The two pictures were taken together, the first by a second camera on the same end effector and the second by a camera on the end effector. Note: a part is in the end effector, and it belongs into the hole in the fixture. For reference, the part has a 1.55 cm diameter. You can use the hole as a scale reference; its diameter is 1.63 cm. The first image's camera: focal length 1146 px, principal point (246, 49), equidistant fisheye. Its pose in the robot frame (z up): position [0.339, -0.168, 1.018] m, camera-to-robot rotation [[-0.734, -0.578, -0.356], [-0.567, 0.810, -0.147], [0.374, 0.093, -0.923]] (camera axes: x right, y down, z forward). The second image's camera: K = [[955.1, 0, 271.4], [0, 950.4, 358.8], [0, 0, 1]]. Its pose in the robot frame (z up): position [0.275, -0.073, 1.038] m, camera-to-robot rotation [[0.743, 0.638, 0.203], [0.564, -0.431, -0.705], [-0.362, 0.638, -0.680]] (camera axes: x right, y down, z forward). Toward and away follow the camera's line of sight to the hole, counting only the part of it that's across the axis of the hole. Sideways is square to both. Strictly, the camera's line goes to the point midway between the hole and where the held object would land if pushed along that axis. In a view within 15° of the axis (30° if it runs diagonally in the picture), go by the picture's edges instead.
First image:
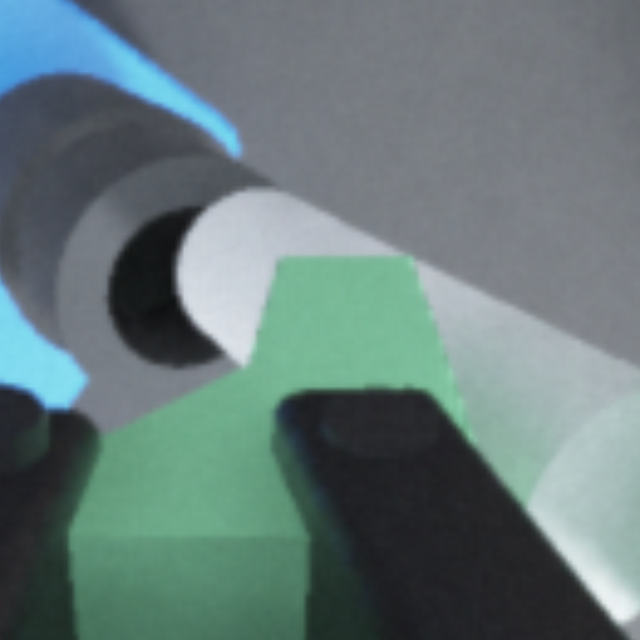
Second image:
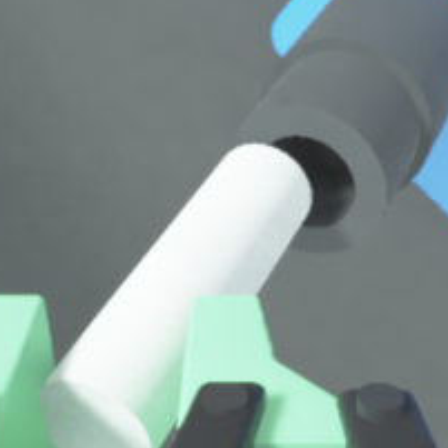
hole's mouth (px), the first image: (188, 289)
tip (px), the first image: (254, 267)
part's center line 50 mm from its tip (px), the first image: (573, 481)
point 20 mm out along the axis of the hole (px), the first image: (271, 359)
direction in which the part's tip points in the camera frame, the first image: [-0.37, -0.09, 0.92]
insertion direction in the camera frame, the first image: [-0.37, -0.09, 0.92]
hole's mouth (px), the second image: (305, 183)
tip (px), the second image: (264, 188)
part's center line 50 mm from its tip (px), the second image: (112, 401)
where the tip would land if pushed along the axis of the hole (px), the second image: (267, 185)
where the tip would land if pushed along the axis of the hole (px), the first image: (249, 264)
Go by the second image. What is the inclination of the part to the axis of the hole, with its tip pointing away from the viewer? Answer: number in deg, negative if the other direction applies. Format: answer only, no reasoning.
0
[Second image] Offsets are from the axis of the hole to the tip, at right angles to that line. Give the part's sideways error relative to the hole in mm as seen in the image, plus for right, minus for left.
-5 mm
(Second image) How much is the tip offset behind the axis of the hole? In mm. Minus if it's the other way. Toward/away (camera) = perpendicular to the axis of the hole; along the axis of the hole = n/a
5
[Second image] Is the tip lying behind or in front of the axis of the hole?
behind
